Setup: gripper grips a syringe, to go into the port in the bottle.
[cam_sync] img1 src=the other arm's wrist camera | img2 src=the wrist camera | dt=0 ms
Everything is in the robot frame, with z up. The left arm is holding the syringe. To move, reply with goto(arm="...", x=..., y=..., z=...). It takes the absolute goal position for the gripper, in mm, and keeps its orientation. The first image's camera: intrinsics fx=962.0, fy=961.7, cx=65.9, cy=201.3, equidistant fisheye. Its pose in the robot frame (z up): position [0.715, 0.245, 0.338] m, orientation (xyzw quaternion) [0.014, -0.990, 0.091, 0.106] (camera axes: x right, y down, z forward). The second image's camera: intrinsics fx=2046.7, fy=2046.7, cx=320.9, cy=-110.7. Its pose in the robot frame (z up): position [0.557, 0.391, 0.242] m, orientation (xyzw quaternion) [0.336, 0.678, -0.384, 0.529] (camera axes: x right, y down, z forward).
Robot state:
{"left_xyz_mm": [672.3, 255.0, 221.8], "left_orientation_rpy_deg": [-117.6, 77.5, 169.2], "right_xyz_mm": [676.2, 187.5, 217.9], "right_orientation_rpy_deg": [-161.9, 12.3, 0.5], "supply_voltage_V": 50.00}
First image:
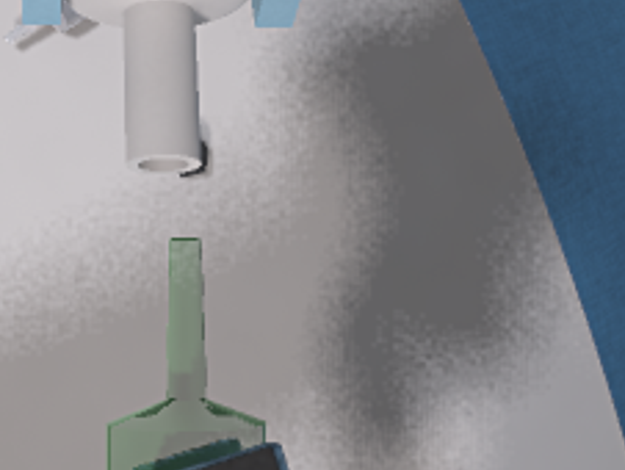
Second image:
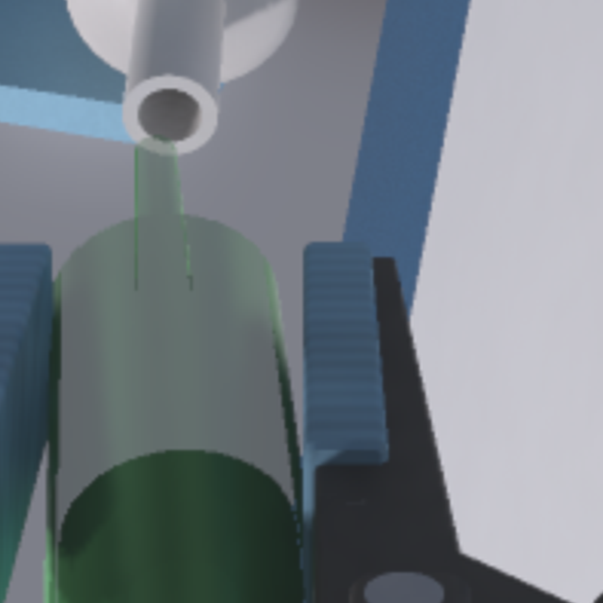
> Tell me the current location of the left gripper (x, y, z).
[672.3, 255.0, 221.8]
